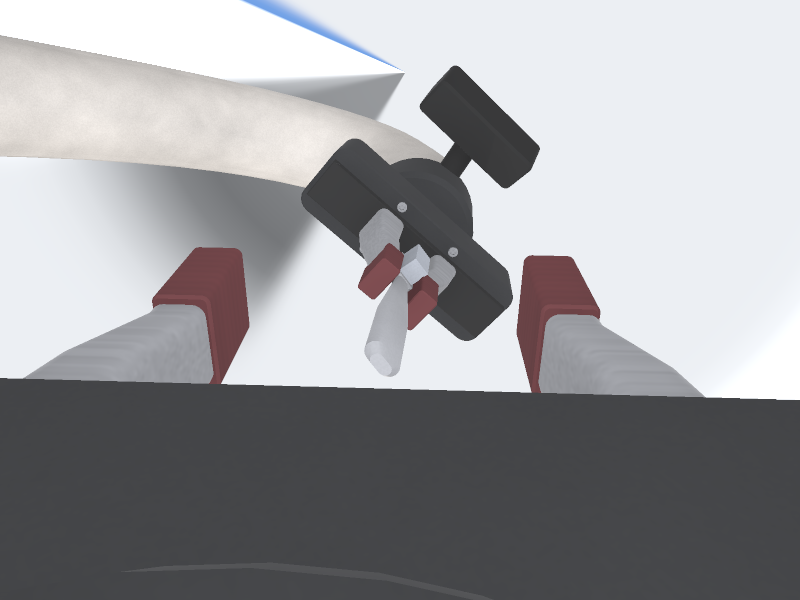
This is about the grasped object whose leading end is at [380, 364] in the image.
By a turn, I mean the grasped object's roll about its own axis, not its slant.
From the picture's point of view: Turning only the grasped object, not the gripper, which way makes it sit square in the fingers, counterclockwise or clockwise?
counterclockwise
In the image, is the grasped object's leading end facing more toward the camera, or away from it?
toward
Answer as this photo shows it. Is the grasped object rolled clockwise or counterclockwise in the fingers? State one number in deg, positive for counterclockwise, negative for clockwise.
-12.4
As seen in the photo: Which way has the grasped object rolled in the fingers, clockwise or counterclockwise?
clockwise
